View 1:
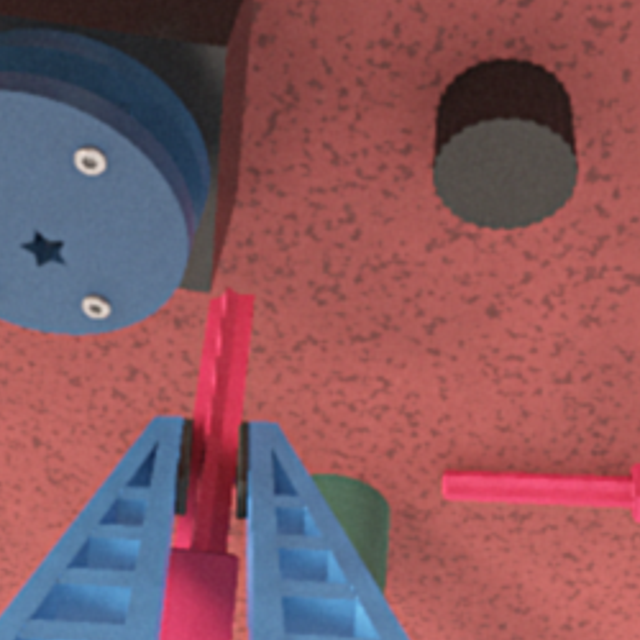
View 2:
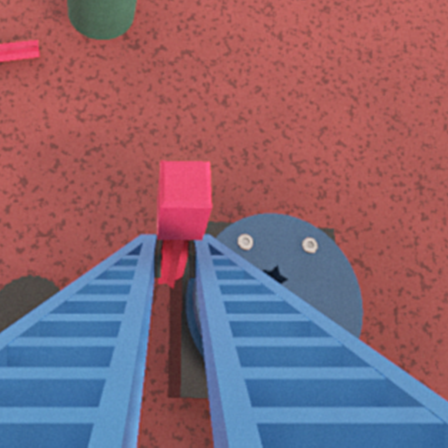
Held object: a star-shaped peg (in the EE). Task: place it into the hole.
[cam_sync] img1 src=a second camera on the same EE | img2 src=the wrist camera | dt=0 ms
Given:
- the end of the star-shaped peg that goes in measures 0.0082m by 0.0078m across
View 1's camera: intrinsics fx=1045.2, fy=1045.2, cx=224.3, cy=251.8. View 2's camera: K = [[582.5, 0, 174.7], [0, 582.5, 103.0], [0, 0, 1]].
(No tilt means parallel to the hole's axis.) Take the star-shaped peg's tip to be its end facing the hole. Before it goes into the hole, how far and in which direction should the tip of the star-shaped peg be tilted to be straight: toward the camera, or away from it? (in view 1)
3.8° away from the camera
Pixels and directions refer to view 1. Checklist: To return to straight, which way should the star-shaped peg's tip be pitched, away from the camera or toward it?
The tip should be pitched 3.8° away from the camera.
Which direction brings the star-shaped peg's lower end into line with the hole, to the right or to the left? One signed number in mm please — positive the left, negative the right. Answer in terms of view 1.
+35
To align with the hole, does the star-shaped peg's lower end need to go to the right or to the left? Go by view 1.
Left
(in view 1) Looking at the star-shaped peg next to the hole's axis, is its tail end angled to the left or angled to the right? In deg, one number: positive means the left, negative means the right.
-6.0
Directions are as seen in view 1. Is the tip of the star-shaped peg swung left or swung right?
It's swung left.
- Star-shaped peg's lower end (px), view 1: [234, 301]
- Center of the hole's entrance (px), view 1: [44, 249]
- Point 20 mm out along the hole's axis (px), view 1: [9, 326]
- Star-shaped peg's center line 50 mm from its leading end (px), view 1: [201, 565]
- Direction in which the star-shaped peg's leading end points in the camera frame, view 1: [0.10, -0.74, 0.67]
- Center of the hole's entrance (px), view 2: [274, 278]
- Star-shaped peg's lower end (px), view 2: [168, 276]
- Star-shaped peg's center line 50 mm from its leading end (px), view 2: [179, 219]
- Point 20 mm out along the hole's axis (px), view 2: [293, 266]
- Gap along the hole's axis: 7 mm
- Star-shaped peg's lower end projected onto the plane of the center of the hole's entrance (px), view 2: [166, 279]
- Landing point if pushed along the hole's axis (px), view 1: [240, 275]
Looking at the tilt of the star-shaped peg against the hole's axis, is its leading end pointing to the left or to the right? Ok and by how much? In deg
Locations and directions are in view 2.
Right, 4.9°
